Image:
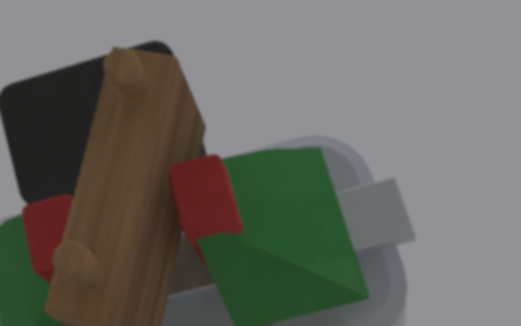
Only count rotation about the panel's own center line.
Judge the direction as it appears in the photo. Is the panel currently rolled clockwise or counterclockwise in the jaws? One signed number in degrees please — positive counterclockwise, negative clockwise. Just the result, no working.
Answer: -27.2
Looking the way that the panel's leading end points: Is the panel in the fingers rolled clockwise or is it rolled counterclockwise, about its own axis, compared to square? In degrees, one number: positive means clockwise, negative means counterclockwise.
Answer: -27.2
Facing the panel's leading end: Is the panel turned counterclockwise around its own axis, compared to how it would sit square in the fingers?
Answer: no
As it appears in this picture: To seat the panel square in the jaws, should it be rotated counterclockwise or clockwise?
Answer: counterclockwise
